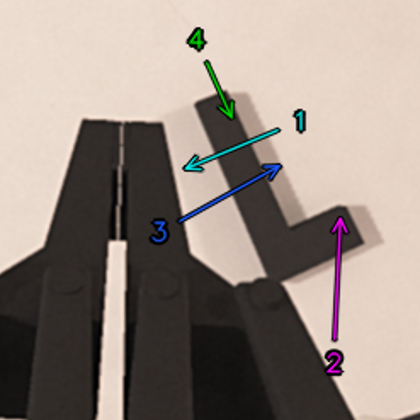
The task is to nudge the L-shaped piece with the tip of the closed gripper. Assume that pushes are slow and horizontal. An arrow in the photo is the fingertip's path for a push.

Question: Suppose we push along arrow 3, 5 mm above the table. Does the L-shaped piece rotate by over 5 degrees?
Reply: Yes.
